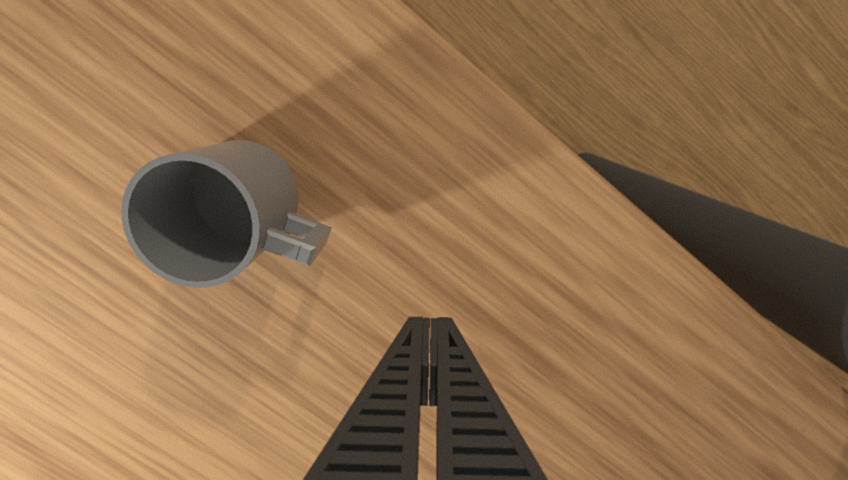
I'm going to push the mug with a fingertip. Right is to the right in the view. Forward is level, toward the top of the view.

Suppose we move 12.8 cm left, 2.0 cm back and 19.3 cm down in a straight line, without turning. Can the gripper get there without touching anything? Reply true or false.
false
